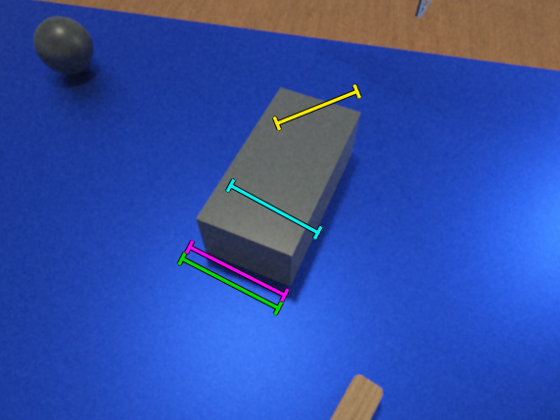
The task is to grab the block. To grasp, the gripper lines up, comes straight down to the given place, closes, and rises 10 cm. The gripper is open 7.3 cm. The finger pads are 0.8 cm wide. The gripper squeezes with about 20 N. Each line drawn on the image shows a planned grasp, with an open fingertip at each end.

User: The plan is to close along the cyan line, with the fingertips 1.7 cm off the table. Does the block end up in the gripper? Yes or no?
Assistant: Yes
